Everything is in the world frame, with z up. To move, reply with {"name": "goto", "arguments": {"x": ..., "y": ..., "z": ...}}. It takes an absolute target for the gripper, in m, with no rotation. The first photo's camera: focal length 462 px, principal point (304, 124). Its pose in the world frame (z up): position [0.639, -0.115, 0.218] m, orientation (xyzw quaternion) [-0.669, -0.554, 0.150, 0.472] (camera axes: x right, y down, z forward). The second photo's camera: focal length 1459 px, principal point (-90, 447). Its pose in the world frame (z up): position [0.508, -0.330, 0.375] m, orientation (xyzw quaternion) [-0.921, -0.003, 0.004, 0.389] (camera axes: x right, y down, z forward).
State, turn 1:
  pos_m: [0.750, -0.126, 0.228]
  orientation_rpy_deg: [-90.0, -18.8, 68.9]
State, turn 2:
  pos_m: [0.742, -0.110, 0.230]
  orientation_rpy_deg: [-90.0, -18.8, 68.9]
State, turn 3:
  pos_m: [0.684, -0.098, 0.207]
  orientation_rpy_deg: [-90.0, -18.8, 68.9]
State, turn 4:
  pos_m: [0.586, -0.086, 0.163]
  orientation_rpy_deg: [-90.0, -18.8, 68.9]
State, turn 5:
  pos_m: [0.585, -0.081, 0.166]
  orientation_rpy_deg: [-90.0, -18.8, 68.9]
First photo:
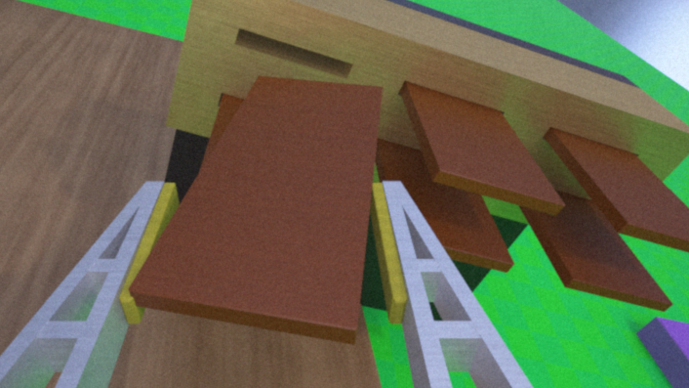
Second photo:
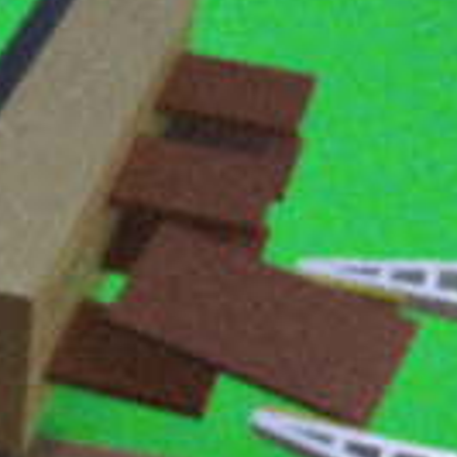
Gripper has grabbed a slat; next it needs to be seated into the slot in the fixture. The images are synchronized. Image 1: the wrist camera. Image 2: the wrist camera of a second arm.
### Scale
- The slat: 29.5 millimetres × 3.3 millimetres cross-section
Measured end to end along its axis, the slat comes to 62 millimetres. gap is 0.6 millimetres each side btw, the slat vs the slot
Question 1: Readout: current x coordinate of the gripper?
0.585
